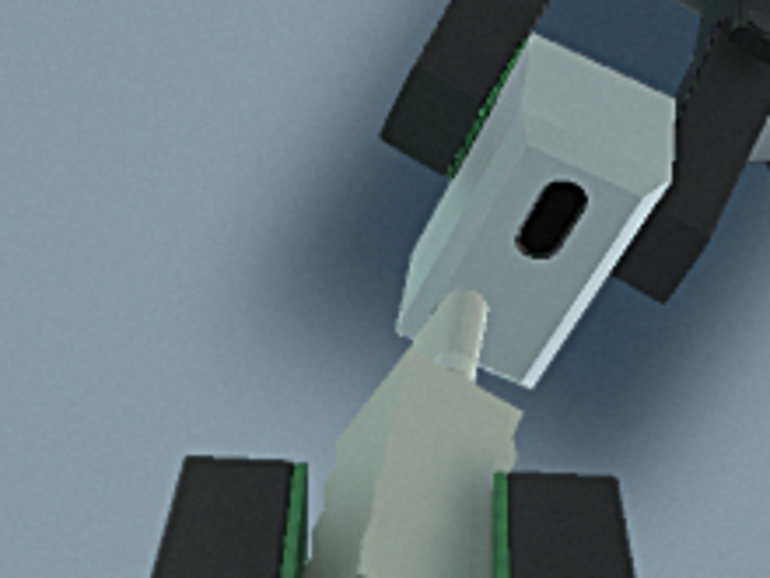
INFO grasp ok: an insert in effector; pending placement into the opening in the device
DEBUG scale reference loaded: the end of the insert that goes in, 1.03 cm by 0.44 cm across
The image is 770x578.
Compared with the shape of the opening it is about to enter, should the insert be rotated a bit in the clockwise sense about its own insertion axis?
No

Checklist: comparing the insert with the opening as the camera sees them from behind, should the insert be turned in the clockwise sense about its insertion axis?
No

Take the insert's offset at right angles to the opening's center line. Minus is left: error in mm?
-8.8 mm

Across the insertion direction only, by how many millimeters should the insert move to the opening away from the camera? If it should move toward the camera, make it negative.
+6.6 mm

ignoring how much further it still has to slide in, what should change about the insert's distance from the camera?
make it farther

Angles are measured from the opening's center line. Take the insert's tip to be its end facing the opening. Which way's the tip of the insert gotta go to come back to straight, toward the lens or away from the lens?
Toward
